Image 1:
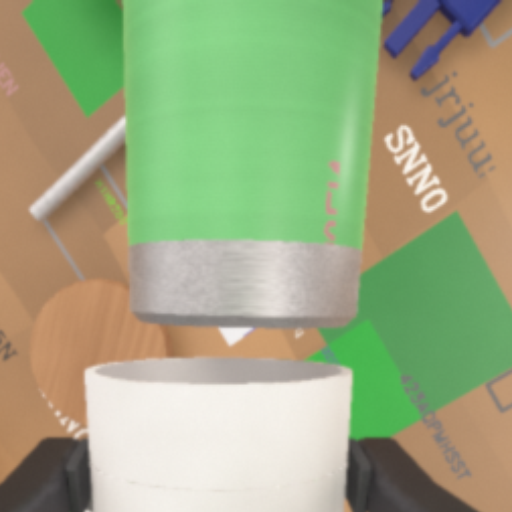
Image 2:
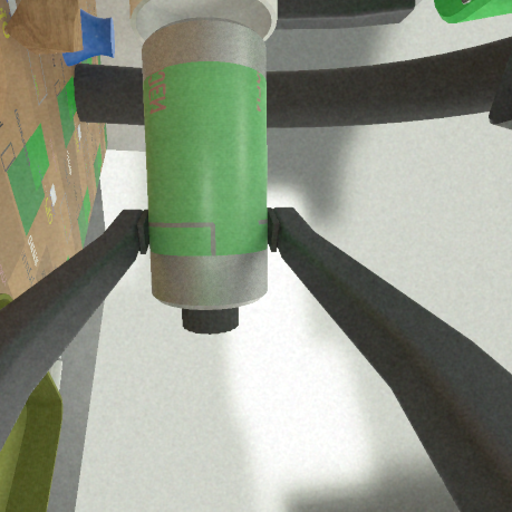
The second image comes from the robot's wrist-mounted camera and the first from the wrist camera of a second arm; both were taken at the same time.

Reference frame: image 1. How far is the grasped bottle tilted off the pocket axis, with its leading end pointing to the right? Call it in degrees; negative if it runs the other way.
-1
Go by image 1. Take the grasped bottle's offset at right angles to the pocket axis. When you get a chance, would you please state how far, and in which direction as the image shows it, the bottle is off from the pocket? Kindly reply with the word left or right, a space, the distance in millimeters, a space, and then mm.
right 5 mm
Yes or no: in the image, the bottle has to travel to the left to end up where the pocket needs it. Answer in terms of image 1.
Yes
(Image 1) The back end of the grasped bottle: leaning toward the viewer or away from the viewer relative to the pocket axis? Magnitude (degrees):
1° toward
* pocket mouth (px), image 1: (218, 368)
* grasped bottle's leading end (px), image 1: (242, 322)
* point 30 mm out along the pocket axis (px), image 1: (218, 211)
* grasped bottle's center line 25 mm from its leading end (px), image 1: (246, 187)
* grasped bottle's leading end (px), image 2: (203, 48)
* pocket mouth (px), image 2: (203, 28)
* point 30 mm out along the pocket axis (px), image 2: (205, 111)
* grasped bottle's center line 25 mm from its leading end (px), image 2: (205, 118)
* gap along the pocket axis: 9 mm
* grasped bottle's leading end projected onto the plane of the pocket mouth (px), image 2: (203, 22)
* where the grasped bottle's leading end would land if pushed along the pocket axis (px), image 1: (241, 368)
